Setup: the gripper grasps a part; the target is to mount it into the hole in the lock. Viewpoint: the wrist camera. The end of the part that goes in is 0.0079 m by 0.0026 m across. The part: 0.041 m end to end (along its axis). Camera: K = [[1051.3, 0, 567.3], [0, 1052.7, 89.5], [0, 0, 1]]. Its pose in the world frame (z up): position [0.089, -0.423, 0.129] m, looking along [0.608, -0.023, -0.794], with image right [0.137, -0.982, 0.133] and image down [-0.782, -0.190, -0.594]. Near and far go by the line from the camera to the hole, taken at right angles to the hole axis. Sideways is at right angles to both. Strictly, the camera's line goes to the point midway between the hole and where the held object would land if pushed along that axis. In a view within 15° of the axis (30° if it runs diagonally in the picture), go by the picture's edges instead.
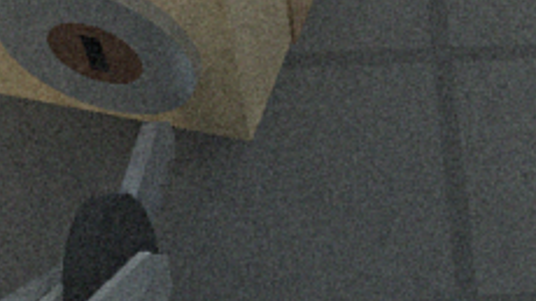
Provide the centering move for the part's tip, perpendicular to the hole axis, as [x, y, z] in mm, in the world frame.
[0.0, 9.6, 10.8]
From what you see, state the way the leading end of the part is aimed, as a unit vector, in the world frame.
[0.95, 0.19, -0.24]
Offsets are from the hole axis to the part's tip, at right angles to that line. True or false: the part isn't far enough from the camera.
False
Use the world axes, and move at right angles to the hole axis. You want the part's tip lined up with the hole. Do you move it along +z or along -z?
+z
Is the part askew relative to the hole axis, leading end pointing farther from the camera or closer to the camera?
farther
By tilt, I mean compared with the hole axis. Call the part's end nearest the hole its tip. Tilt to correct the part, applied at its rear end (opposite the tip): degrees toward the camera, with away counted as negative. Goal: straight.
-17°
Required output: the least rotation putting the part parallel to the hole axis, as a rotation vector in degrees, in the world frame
[0, -14, -11]
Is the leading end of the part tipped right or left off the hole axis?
left
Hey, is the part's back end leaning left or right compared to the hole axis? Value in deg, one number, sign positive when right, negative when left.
+4
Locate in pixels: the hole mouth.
(95, 54)
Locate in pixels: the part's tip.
(163, 127)
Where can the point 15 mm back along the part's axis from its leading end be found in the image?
(141, 198)
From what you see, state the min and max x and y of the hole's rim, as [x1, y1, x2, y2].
[78, 34, 111, 73]
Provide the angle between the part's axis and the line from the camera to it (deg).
44
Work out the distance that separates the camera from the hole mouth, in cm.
16.9 cm
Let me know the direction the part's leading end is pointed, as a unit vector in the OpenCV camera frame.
[-0.08, -0.64, 0.76]
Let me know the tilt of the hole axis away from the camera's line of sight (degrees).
59
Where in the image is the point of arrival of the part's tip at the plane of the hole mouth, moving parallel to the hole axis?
(172, 109)
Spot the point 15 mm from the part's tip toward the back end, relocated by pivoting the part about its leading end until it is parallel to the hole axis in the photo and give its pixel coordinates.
(125, 211)
